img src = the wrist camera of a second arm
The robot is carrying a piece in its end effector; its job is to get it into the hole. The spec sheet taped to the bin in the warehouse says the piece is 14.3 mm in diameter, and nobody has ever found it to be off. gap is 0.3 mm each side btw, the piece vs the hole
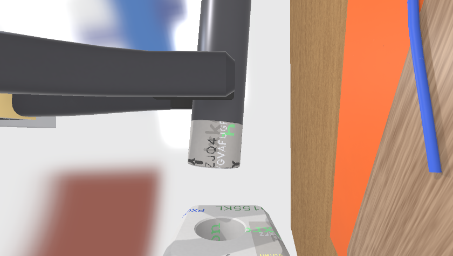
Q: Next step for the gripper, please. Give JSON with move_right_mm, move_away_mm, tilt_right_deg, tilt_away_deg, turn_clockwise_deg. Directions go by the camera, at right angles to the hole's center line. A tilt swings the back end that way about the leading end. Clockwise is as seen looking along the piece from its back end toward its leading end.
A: {"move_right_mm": 2.0, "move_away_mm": 5.7, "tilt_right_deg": -4, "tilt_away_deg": -2, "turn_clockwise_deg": 0}
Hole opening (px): [220, 226]
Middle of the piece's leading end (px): [213, 165]
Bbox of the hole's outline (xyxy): [195, 216, 245, 239]
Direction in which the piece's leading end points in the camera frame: [-0.07, 1.00, -0.06]
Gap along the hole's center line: 19.4 mm
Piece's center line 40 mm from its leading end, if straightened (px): [214, 20]
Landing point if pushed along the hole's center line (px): [213, 236]
